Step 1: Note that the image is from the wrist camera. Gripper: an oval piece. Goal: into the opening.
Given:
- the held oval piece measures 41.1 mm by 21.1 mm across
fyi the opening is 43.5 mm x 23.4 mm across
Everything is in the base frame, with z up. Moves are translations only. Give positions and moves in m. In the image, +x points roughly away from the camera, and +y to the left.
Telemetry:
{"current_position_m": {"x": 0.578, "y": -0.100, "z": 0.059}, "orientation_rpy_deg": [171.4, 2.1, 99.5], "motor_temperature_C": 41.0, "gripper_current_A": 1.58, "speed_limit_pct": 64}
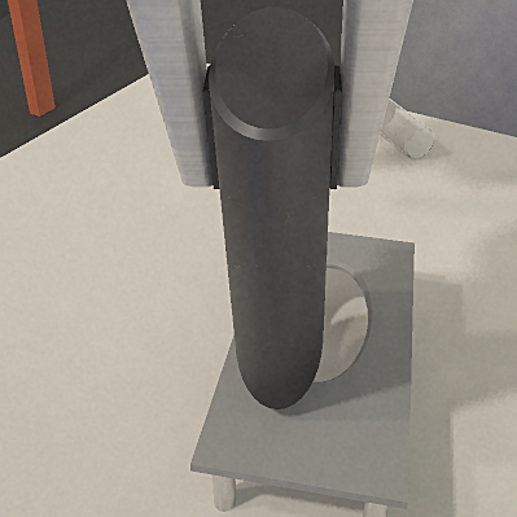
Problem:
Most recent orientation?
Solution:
[171.4, 2.1, 99.5]
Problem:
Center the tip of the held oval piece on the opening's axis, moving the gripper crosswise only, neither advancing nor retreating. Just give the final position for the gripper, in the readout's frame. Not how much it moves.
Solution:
{"x": 0.593, "y": -0.109, "z": 0.059}
